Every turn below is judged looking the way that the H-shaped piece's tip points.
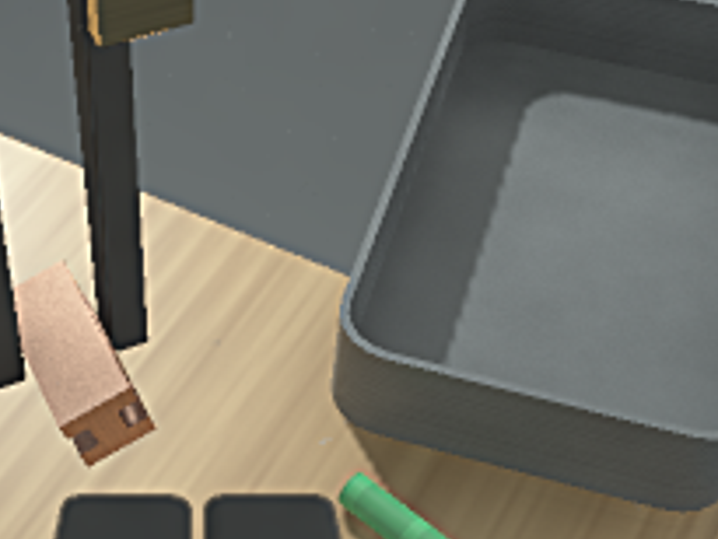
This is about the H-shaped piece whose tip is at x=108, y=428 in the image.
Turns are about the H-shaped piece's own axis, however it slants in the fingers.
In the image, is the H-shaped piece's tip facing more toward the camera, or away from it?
Toward
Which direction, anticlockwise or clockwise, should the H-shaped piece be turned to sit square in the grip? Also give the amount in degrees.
Anticlockwise, 19°
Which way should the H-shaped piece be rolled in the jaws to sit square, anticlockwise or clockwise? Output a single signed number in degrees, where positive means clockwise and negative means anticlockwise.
-19
